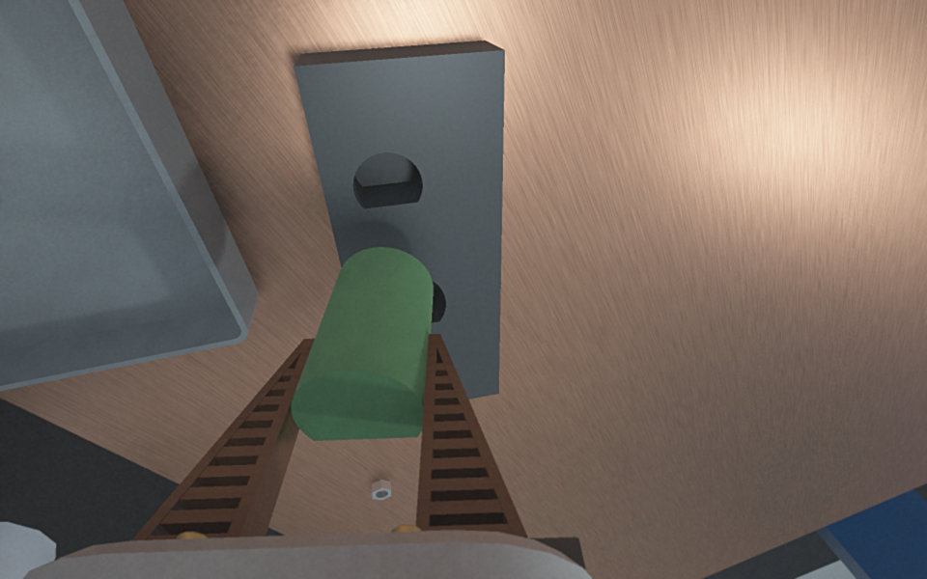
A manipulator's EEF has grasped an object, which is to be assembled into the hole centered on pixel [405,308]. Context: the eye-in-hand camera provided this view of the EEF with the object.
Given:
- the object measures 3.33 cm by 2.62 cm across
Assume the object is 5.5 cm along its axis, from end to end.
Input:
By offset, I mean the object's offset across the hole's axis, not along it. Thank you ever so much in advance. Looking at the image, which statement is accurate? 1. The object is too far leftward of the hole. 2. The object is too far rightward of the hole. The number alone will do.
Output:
1
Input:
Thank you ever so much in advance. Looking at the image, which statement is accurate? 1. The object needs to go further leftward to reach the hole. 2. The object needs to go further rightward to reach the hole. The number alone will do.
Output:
2
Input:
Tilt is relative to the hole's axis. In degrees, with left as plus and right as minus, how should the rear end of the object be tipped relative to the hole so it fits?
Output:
-10.6°
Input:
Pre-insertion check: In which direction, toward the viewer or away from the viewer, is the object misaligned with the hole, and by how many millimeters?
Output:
Toward the viewer, 29 mm
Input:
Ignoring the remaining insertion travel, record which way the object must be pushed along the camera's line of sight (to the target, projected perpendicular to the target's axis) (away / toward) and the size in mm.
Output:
Away, 29 mm
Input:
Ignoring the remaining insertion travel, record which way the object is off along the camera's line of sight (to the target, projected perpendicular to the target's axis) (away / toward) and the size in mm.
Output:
Toward, 29 mm
